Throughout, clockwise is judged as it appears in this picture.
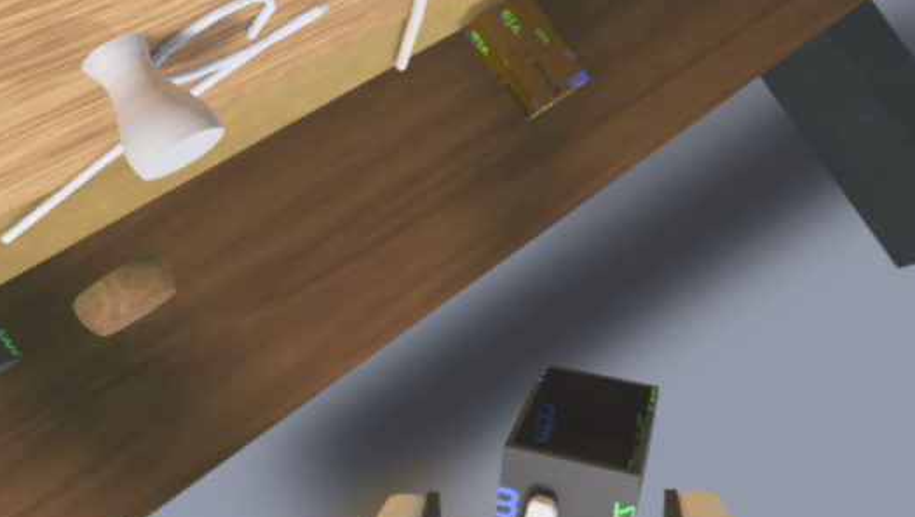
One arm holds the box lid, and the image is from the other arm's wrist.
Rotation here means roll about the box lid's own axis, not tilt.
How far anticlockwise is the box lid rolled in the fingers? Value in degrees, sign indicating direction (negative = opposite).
9
